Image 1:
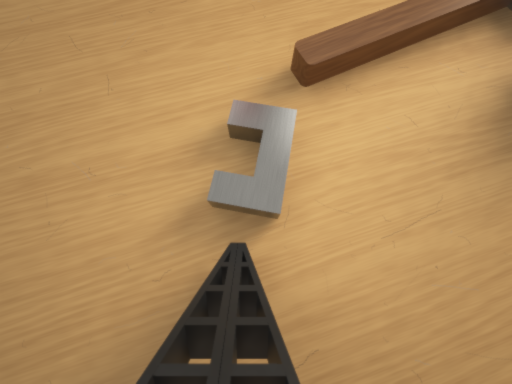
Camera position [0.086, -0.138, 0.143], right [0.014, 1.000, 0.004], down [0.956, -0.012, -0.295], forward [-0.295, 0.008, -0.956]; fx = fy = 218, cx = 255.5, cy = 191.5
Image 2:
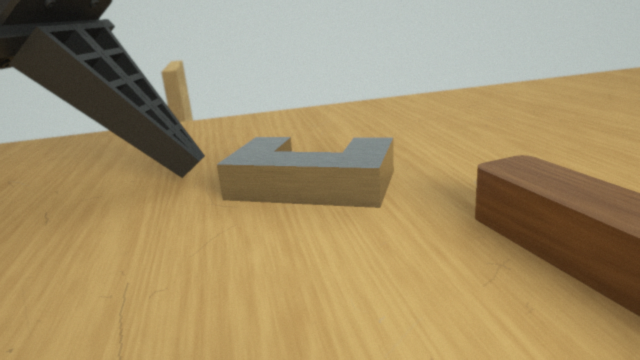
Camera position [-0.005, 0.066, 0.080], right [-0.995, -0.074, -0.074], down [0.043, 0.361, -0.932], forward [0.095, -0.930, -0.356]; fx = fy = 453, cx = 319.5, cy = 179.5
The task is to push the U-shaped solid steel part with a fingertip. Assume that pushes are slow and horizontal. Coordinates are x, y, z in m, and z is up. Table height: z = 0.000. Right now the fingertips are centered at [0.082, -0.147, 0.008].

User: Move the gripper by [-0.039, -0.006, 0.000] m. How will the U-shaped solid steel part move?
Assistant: It slides, and turns clockwise by about 10° (seen from above).

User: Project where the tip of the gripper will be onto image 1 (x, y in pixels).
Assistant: [229, 189]

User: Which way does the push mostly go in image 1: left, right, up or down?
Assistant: up

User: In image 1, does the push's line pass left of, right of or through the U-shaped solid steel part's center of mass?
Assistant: Left of it

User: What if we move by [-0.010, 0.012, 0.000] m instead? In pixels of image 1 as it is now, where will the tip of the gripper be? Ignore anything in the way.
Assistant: [257, 234]
